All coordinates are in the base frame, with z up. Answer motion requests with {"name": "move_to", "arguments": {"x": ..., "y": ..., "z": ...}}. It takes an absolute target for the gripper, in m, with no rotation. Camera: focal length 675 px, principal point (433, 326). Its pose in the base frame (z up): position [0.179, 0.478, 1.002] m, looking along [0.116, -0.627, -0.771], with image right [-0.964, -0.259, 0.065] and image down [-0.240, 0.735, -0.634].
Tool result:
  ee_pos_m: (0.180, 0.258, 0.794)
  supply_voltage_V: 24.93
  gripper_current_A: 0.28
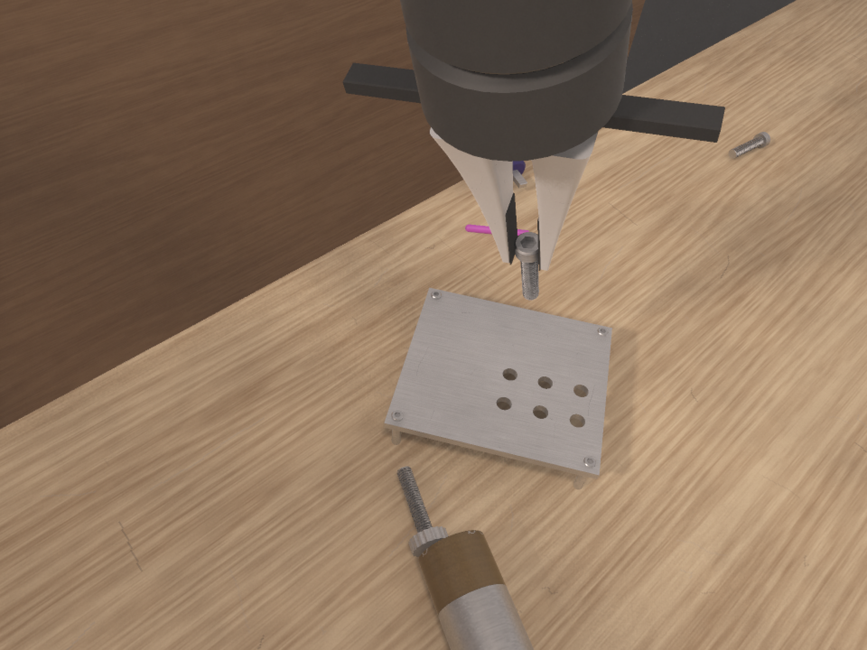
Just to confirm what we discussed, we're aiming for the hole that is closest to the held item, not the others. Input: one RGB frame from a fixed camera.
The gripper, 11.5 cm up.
{"name": "move_to", "arguments": {"x": 0.180, "y": 0.258, "z": 0.909}}

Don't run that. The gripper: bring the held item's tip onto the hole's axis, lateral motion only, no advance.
{"name": "move_to", "arguments": {"x": 0.180, "y": 0.263, "z": 0.794}}

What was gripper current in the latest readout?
0.28 A
